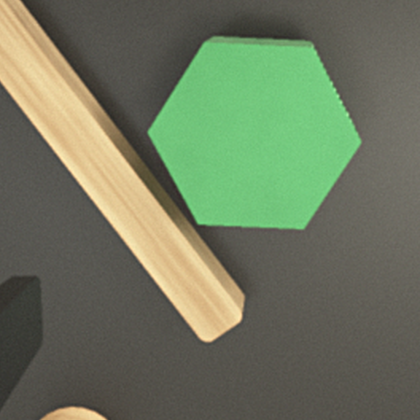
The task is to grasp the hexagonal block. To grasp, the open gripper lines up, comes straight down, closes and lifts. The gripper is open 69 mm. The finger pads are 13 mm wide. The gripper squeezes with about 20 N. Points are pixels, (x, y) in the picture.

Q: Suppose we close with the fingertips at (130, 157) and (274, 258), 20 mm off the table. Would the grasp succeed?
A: No
